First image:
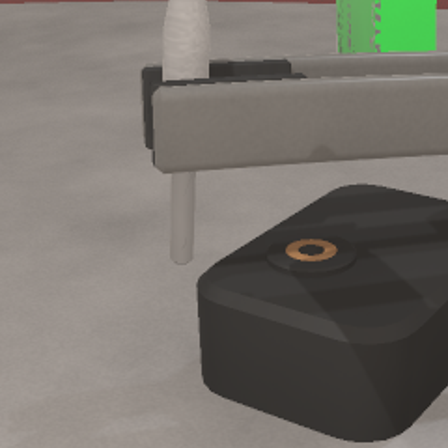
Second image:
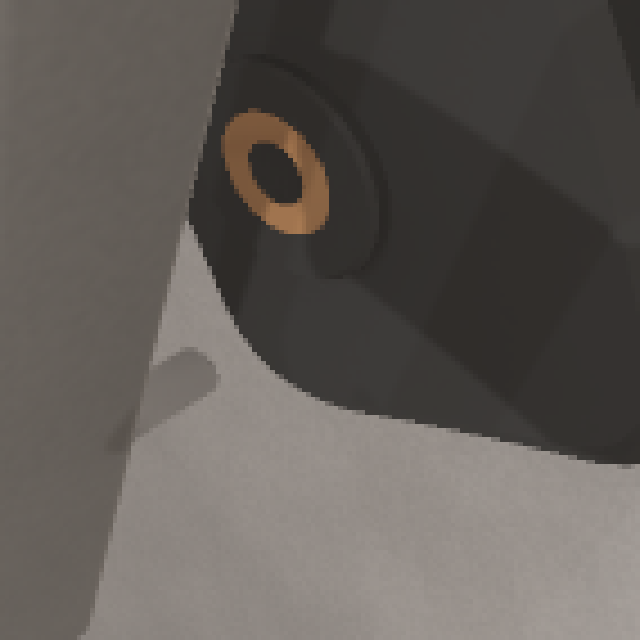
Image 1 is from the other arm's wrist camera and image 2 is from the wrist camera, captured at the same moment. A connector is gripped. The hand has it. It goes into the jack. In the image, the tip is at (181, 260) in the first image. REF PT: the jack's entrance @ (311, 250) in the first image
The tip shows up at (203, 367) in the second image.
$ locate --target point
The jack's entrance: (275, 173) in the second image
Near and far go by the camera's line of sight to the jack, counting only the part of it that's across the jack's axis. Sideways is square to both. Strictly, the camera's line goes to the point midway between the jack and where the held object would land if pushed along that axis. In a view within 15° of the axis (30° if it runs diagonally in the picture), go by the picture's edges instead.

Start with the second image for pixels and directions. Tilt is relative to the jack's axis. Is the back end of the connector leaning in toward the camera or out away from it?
toward
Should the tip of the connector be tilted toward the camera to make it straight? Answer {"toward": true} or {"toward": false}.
{"toward": true}
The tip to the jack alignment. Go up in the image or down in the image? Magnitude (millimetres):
up, 10.0 mm
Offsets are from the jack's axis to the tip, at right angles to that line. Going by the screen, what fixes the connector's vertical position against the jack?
Bring it higher
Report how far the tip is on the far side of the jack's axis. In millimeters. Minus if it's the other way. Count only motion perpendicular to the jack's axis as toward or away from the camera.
20.4
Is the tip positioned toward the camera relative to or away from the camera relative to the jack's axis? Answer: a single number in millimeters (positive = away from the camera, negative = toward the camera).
20.4
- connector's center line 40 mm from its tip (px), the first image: (186, 33)
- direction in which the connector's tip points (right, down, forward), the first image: [-0.03, 0.85, 0.53]
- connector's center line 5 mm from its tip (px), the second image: (157, 394)
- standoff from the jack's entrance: 0.3 mm
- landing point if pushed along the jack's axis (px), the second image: (206, 365)
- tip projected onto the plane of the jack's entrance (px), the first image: (181, 262)
